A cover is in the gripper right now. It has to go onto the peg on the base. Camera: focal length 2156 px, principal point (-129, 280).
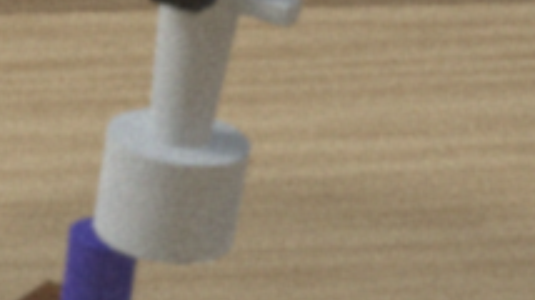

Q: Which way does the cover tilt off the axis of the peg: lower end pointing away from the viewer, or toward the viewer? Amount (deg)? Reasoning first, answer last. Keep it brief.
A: Lower end at (163, 234)
20 mm back along its center line: (190, 66)
If it were straight, that would be at (186, 68)
The difference has a component of 2.4 px away from the viewer
At about 3.52 px/mm, that's 2.4 / 3.52 = 0.7 mm
Its tail end leans asin(0.7 / 20) = 2° that way, so its lower end points toward the viewer
Final answer: Toward, 2°
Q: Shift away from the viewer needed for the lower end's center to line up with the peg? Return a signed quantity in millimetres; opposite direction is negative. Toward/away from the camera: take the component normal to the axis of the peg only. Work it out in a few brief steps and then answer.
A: Lower end at (163, 234), peg at (104, 233)
Gap along the axis ≈ 0.9 mm
Pushed straight on, it lands at (162, 241)
Its miss has a component of 1.3 px toward the viewer
Scale that way ≈ 4.0 px/mm
Offset = 1.3 / 4.0 = 0.3 mm
Final answer: 0.3
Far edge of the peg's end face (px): (107, 217)
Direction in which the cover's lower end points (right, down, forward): [-0.08, 0.89, 0.45]
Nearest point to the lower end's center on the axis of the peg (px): (105, 225)
